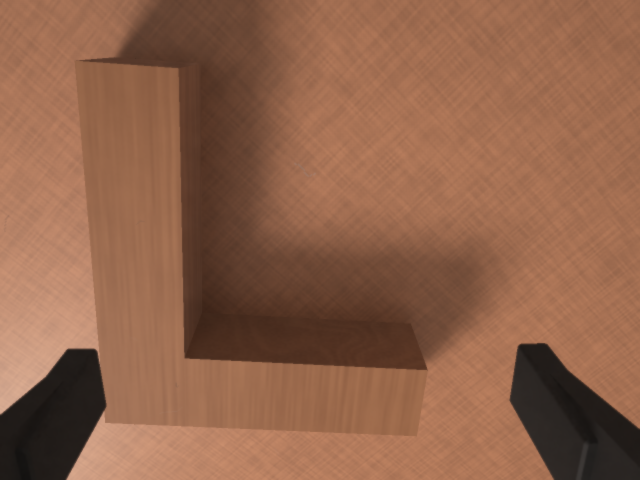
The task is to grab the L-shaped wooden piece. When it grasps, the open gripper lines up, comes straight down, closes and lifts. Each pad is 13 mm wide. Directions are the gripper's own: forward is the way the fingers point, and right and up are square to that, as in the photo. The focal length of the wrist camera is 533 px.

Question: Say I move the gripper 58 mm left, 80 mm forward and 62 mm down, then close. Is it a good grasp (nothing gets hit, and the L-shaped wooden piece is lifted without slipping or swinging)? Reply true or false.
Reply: false

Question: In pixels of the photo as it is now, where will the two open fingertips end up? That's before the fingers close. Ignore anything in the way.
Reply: (51, 391) and (278, 388)

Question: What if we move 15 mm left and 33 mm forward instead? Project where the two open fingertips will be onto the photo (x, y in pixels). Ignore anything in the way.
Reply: (89, 309) and (417, 305)

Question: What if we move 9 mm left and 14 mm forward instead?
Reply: (87, 346) and (457, 342)

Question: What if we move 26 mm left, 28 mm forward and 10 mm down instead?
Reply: (51, 347) and (380, 344)

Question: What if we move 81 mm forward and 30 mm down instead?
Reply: (190, 318) and (426, 316)

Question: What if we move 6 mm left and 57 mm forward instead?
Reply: (147, 272) and (429, 270)
